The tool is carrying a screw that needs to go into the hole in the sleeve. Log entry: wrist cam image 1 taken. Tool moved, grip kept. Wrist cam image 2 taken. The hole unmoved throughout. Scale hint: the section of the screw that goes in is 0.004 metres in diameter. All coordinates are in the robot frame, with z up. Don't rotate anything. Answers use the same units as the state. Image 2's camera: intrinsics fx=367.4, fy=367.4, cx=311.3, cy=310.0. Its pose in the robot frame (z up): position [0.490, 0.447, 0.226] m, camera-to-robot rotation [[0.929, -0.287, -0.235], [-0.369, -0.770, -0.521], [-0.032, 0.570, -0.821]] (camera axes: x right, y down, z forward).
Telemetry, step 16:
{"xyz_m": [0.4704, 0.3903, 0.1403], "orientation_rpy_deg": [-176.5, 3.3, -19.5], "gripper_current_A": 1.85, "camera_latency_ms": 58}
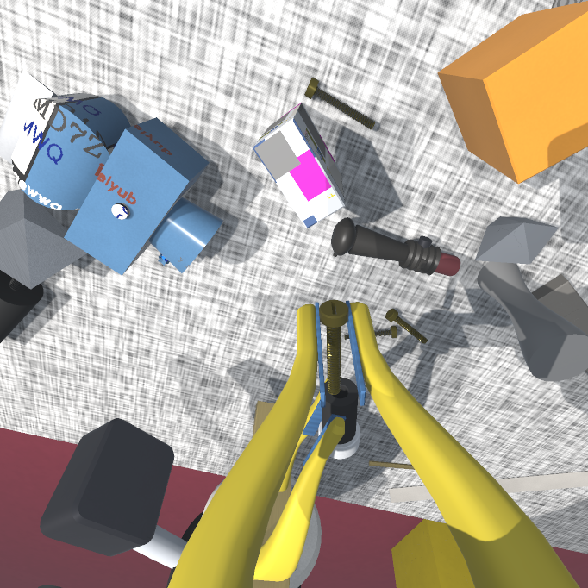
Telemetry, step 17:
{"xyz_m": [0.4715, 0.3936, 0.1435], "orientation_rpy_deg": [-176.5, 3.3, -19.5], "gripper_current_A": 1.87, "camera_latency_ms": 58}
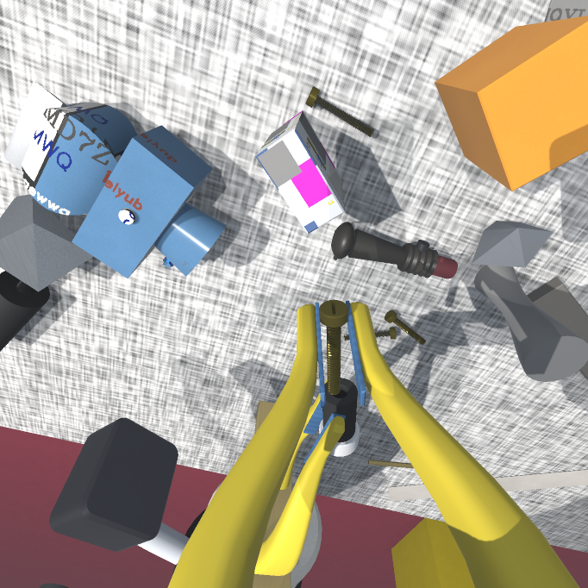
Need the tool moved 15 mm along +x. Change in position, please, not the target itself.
[0.0150, 0.0000, 0.0000]
